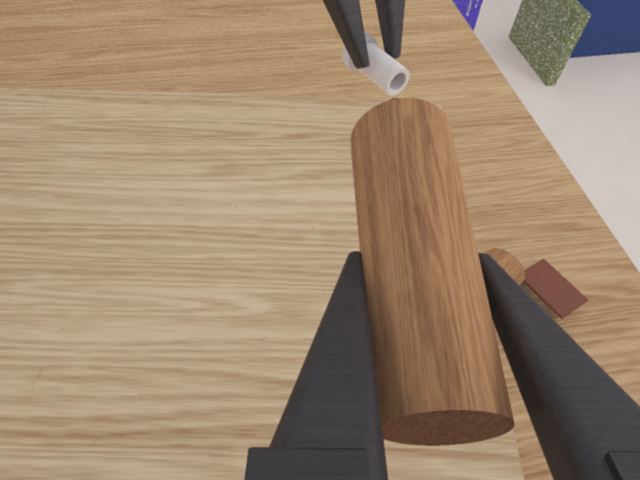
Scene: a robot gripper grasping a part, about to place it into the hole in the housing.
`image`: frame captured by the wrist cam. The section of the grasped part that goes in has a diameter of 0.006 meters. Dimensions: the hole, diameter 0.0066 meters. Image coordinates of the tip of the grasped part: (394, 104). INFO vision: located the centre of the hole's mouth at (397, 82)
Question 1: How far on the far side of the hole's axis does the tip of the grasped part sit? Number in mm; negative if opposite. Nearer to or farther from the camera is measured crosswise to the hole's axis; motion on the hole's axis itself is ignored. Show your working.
Leading end at (394, 104), hole at (397, 82)
Gap along the axis ≈ 5.3 mm
Pushed straight in, it lands at (384, 96)
Its miss has a component of 1.8 px toward the camera
Scale that way ≈ 1.81 px/mm
Offset = 1.8 / 1.81 = 1.0 mm
Answer: -1.0
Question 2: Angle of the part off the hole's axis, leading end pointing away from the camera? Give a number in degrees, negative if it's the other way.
25
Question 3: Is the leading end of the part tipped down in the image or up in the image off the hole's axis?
up
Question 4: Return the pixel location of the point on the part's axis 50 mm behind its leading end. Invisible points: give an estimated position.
(412, 224)
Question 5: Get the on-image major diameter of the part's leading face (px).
18 px
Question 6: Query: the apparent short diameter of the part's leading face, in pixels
14 px
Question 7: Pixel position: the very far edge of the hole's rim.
(402, 86)
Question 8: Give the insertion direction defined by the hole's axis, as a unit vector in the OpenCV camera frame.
[-0.55, -0.68, 0.50]
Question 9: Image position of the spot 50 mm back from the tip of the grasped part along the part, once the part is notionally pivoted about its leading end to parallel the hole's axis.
(510, 201)
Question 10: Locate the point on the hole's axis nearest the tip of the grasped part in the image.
(408, 90)
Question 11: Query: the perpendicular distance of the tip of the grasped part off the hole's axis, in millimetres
6.1 mm
